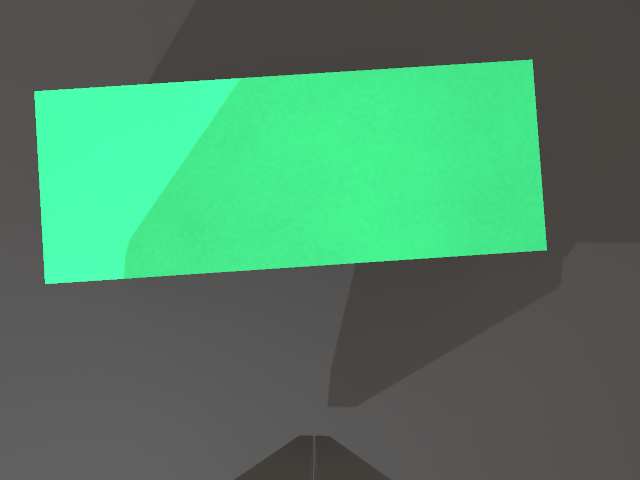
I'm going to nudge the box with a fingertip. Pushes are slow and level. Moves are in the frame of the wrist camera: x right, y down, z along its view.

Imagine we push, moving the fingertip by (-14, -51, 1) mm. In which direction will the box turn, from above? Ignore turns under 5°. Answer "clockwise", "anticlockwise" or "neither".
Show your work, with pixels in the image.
The push goes from (313, 451) to (244, 201).
In the image, it goes mostly up.
The center of mass is at (295, 184).
The push's line passes left of the center of mass.
Pushing up, left of the center of mass, turns it clockwise.
Answer: clockwise
